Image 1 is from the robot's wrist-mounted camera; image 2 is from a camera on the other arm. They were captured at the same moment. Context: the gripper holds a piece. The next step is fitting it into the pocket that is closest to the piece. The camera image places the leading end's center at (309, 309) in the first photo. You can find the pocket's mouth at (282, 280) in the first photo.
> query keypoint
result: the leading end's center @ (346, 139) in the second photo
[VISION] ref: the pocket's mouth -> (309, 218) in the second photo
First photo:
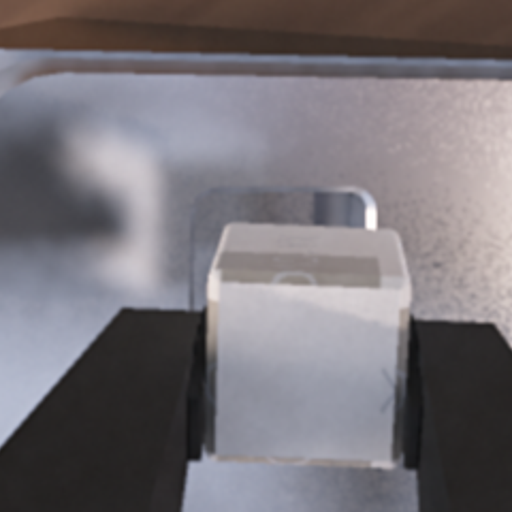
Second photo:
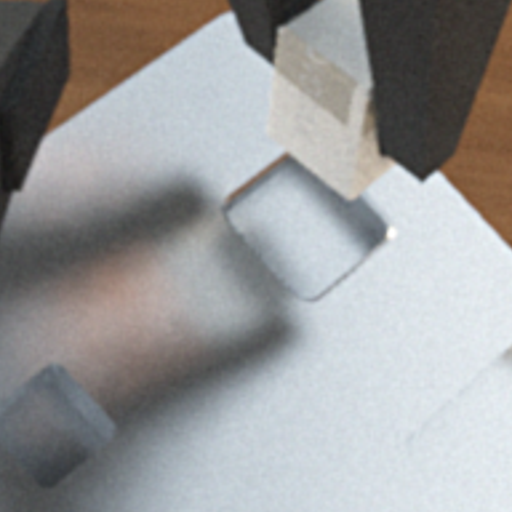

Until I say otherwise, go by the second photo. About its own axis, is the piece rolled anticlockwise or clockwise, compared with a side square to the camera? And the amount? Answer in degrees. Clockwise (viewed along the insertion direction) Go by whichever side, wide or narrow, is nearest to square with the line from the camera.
Clockwise, 36°
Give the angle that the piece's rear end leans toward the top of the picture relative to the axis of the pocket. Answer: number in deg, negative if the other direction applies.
12
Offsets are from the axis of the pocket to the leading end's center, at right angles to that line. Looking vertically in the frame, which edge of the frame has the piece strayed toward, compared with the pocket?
The top edge
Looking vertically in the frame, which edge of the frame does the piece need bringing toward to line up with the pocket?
The bottom edge
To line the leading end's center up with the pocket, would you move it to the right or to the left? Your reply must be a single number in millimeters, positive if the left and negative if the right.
-1
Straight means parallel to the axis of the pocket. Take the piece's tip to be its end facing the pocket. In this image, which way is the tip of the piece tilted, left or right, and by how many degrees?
Right, 11 degrees
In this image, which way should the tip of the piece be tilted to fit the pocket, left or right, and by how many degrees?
Left, 11 degrees
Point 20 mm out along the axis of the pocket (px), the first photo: (335, 330)
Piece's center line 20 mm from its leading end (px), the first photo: (306, 365)
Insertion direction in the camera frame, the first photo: [-0.30, -0.29, 0.91]
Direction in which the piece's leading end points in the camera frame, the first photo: [-0.03, -0.27, 0.96]
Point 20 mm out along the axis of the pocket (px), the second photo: (350, 159)
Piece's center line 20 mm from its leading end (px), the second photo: (362, 43)
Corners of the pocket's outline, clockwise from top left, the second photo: (220, 207), (311, 137), (396, 229), (308, 303)
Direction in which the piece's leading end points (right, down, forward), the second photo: [-0.17, 0.64, 0.75]
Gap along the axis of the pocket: 20 mm
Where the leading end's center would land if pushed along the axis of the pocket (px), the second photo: (307, 198)
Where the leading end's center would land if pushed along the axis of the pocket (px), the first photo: (259, 262)
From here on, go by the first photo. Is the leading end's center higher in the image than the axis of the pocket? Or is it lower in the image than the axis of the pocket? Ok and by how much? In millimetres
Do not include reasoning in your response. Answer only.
Higher, 2 mm
